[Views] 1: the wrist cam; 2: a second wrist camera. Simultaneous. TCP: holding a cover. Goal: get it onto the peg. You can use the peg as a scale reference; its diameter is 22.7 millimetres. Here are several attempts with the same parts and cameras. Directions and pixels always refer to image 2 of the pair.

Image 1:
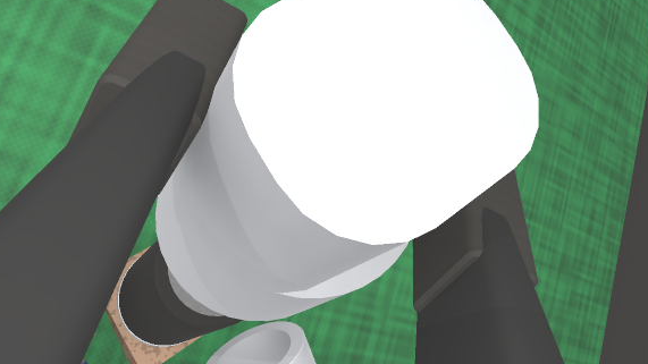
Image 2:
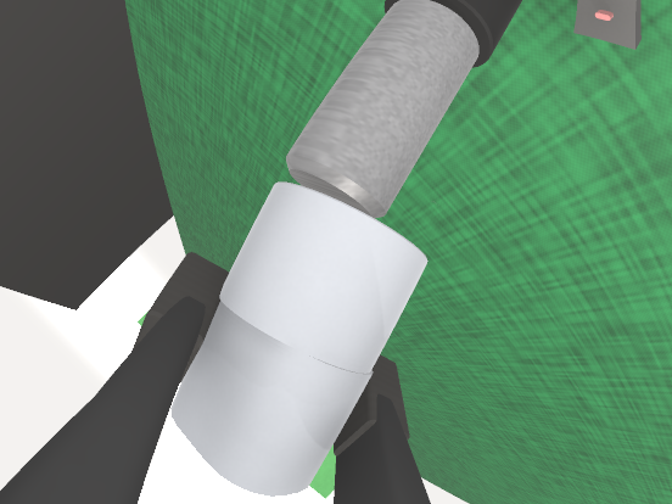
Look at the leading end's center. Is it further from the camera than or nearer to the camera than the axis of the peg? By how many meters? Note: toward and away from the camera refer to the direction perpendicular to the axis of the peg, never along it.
nearer, 0.0016 m

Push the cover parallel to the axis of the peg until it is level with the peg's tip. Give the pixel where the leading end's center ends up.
(358, 210)

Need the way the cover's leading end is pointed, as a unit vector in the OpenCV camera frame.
[0.46, -0.89, -0.08]

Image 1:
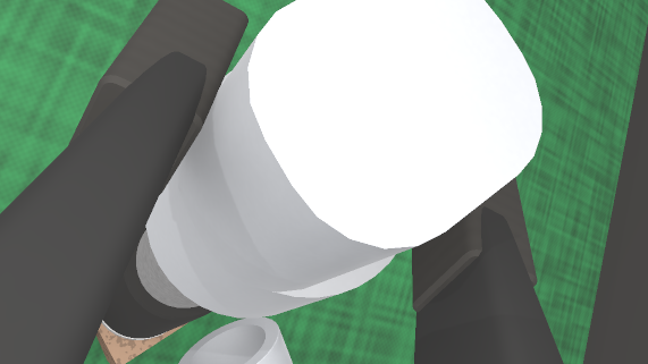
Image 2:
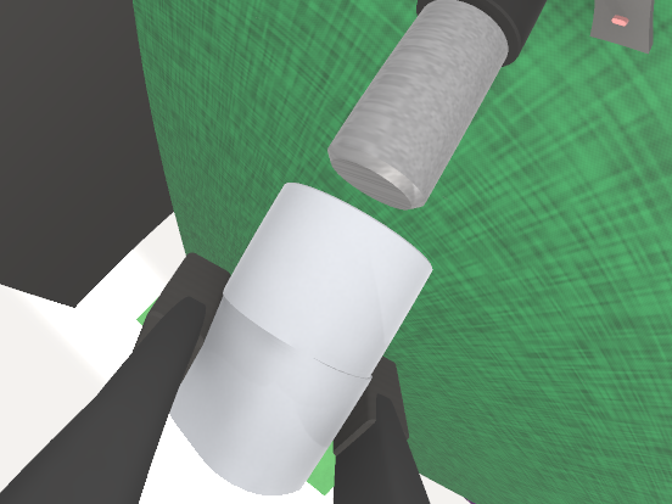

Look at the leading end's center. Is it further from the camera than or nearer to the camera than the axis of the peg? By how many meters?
nearer, 0.0029 m

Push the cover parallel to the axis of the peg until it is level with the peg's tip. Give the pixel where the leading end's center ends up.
(382, 187)

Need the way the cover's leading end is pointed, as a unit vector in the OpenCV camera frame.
[0.50, -0.86, -0.06]
